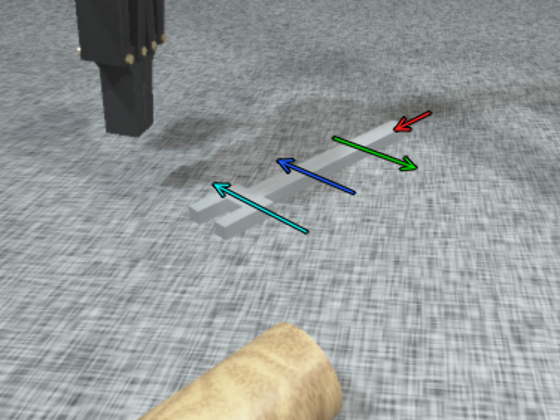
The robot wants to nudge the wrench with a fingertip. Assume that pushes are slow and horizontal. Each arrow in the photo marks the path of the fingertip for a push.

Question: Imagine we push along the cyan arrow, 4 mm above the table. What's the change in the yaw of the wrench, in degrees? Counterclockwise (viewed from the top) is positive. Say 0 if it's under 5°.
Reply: -33

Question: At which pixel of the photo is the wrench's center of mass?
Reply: (311, 171)

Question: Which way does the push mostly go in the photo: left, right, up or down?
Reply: left

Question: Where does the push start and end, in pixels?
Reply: From (306, 231) to (215, 184)
